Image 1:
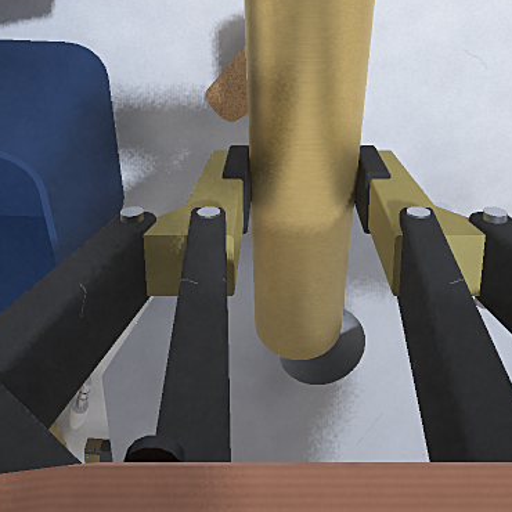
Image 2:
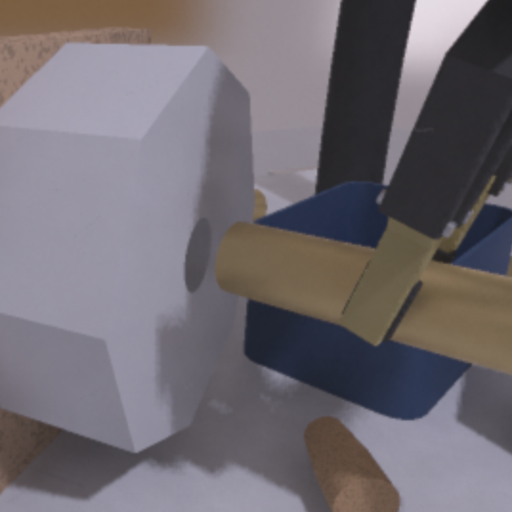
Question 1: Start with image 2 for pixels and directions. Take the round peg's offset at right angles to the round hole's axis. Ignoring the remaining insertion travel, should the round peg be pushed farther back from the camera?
No.
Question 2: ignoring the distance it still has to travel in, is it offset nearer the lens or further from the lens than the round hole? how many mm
further from the lens, 4.7 mm
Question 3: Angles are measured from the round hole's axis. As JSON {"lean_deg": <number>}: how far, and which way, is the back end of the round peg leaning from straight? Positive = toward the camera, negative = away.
{"lean_deg": 13}
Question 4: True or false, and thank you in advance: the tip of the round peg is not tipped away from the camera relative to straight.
False
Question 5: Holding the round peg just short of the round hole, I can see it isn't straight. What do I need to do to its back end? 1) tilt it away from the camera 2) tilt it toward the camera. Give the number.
1
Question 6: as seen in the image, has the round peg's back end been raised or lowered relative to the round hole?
it's been lowered.
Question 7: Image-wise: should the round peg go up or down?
Down
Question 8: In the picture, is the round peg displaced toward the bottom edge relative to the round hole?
No
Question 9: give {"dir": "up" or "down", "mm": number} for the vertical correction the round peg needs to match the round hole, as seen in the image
{"dir": "down", "mm": 2.0}
